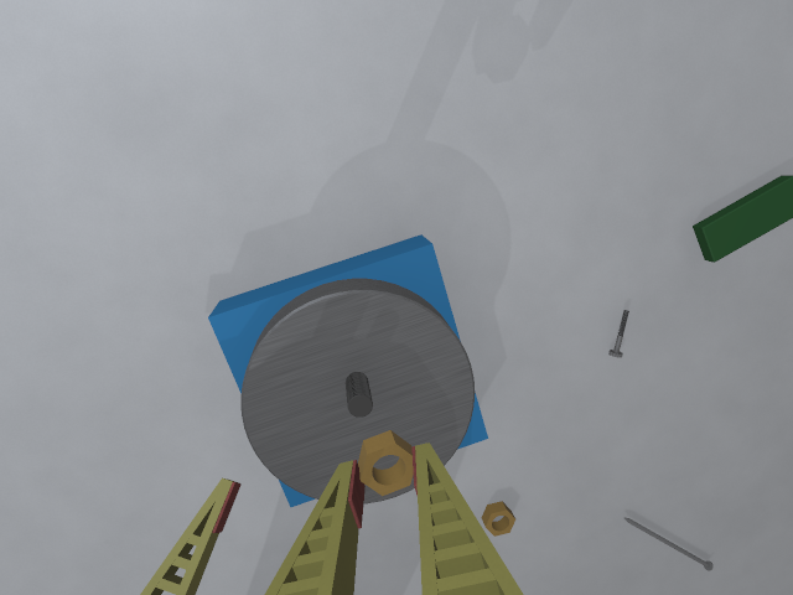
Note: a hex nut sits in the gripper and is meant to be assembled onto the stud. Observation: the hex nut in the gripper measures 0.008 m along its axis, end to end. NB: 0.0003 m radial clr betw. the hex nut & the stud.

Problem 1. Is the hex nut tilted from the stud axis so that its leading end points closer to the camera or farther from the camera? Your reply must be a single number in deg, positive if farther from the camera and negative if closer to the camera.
-1

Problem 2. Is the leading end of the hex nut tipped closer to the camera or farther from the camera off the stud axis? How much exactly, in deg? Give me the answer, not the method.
closer, 1°

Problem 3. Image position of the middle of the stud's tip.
(360, 406)

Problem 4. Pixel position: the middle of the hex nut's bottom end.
(384, 455)

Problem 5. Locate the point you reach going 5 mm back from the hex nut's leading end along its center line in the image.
(386, 463)

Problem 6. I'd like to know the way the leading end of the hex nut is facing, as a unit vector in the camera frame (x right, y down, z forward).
[-0.20, -0.27, 0.94]

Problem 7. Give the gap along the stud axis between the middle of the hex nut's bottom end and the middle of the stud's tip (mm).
36 mm

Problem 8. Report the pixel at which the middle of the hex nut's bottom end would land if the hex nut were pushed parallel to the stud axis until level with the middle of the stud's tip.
(373, 404)

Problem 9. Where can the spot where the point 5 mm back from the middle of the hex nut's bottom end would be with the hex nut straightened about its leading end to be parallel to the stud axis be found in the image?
(385, 463)
